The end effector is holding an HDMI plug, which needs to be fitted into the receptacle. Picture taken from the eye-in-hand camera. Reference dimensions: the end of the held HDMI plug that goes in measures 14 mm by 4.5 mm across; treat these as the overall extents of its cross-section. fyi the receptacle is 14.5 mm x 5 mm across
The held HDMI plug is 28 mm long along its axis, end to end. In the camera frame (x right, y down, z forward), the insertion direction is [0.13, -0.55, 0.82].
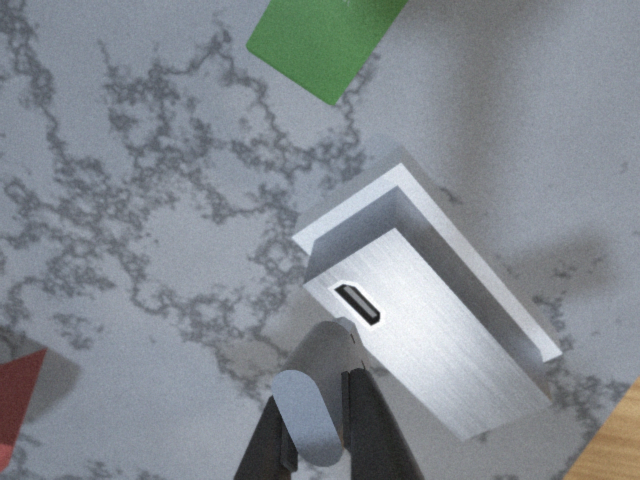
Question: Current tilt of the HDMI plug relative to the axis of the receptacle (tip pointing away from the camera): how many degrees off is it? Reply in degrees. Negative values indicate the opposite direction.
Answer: +14

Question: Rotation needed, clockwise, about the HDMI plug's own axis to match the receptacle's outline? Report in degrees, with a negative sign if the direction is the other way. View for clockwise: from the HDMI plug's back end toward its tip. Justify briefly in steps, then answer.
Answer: Across its tip, its midline runs from [342, 316] to [365, 373]
Matched to the receptacle, that would run from [335, 318] to [372, 371]
So it's rolled about 15° clockwise
Answer: -15

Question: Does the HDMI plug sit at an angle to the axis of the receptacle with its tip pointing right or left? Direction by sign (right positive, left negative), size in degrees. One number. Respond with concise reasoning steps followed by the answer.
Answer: Tip at [353, 345]
20 mm back along its center line: [322, 394]
If it were straight, that would be at [344, 419]
The difference has a component of 24.4 px left
At about 5.36 px/mm, that's 24.4 / 5.36 = 4.6 mm
Its back end leans asin(4.6 / 20) = 13° that way, so its tip points right
Answer: +13

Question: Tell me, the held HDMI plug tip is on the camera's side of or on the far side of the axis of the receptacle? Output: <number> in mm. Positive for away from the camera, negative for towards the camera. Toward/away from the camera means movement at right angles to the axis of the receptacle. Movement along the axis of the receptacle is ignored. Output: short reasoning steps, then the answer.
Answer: Tip at [353, 345], receptacle at [360, 303]
Gap along the axis ≈ 17.8 mm
Pushed straight in, it lands at [360, 293]
Its miss has a component of 10.3 px towards the camera
Scale that way ≈ 3.23 px/mm
Offset = 10.3 / 3.23 = 3.2 mm
Answer: -3.2

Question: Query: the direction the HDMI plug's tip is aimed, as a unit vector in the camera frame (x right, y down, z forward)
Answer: [0.34, -0.30, 0.89]
